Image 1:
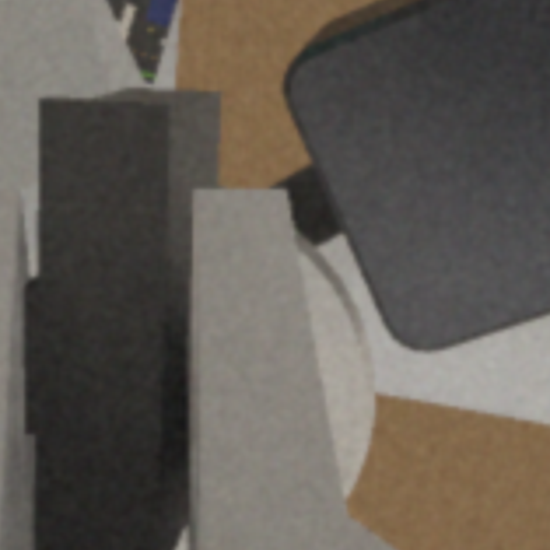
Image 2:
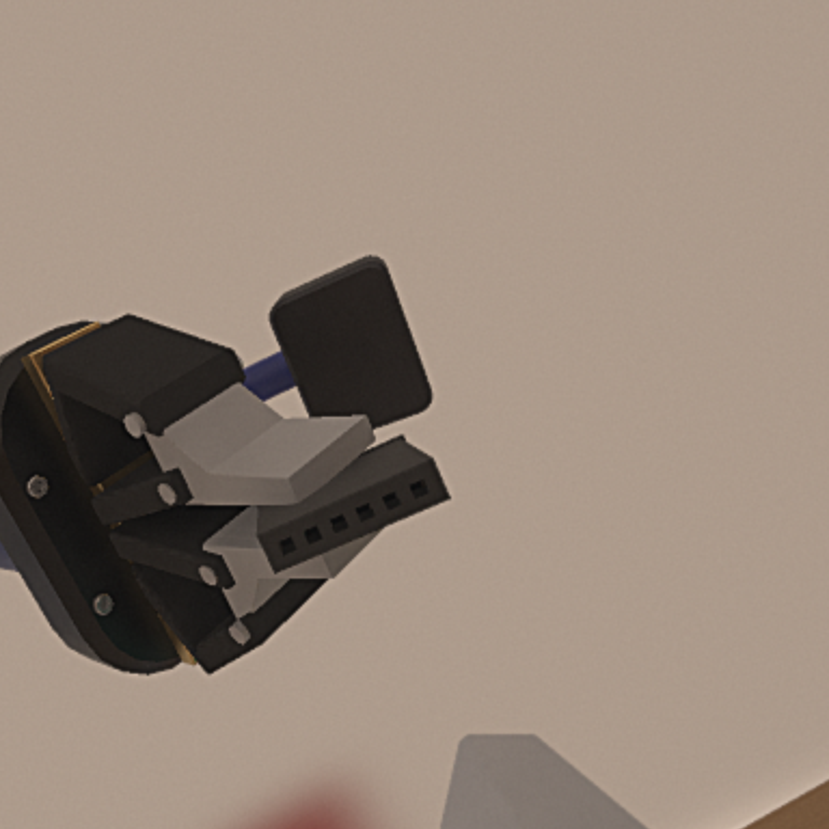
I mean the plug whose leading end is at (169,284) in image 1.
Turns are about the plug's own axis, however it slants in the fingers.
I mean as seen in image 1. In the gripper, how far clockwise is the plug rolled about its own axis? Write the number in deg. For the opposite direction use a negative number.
+1.7

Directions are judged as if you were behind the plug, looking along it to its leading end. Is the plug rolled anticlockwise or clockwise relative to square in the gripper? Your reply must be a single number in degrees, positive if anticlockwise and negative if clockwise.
-1.7
